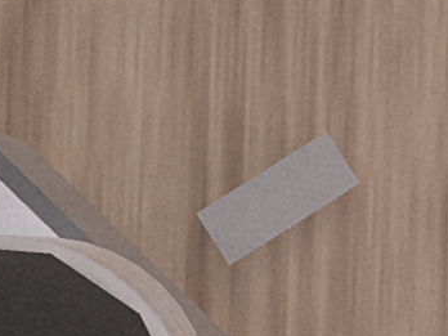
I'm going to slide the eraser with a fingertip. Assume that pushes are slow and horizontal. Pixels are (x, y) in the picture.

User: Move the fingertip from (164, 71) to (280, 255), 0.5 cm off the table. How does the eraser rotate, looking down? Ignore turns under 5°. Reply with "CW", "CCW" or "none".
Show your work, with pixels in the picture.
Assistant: In the picture, it goes mostly down.
The center of mass is at (277, 199).
The push's line passes left of the center of mass.
Pushing down, left of the center of mass, turns it counterclockwise.
Answer: CCW
